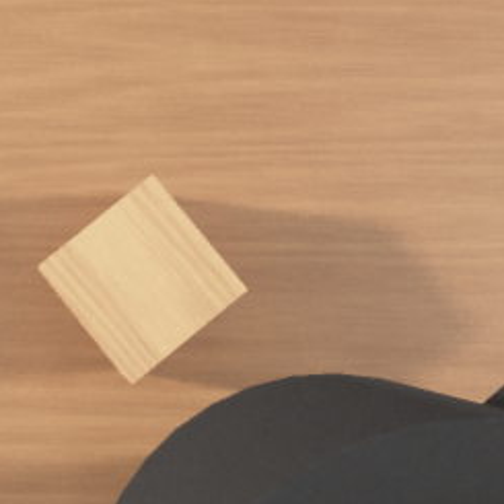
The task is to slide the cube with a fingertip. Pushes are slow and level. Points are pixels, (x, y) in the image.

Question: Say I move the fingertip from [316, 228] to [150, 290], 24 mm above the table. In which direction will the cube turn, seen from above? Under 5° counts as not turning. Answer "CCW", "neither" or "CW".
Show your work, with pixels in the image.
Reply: In the image, it goes mostly left.
The center of mass is at [134, 279]. Projected to the push's height, it's at [138, 278].
The push's line passes below the center of mass.
Pushing left, below the center of mass, turns it clockwise.
Answer: CW
